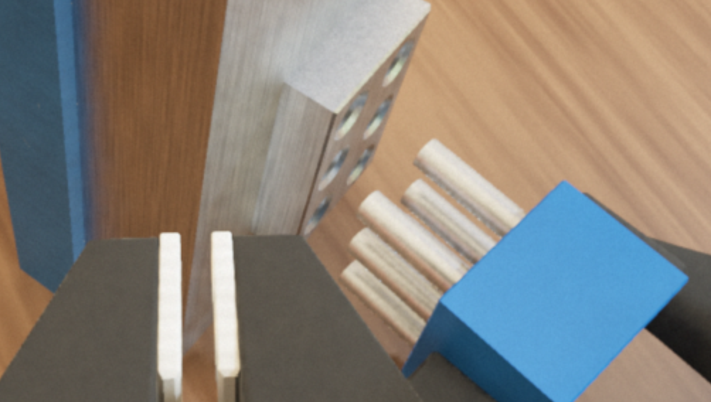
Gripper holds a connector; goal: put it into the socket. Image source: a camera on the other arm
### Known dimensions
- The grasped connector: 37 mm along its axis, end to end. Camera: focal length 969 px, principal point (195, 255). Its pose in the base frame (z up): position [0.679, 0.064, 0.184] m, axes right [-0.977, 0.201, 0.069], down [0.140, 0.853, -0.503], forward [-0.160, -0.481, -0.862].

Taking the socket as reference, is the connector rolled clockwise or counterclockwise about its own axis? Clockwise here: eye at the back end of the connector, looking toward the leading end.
counterclockwise
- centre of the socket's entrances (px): (356, 141)
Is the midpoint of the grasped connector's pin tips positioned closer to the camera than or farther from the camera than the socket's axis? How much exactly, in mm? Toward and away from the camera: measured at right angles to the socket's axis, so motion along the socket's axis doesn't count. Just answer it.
farther, 9 mm
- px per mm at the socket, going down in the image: 7.0
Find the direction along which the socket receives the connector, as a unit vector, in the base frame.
[0.66, -0.75, 0.00]
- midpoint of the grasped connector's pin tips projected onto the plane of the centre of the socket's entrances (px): (340, 187)
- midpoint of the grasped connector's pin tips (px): (383, 214)
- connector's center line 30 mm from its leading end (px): (539, 350)
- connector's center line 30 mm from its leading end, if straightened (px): (558, 326)
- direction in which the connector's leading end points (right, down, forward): [-0.68, -0.66, 0.32]
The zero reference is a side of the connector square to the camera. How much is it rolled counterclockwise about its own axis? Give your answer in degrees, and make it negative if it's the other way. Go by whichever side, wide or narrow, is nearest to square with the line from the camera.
-25
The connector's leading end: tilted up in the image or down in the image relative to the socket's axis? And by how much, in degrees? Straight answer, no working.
up, 8°
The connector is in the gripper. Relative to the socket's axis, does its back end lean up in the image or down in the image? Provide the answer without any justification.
down
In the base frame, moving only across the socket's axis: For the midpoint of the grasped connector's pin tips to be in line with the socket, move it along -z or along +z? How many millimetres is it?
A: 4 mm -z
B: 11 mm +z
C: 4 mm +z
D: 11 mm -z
B
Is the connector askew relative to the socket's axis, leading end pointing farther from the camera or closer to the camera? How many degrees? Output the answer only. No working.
farther, 5°
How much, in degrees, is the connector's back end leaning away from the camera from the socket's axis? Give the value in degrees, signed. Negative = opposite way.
-5
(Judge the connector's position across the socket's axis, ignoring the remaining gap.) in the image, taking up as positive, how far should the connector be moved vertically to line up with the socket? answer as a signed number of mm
+7 mm
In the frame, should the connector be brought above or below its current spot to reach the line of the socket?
Above
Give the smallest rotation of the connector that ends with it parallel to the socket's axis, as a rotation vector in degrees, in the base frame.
[0, 0, 10]
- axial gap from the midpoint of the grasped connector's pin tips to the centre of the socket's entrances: 8 mm
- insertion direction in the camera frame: [-0.79, -0.55, 0.26]
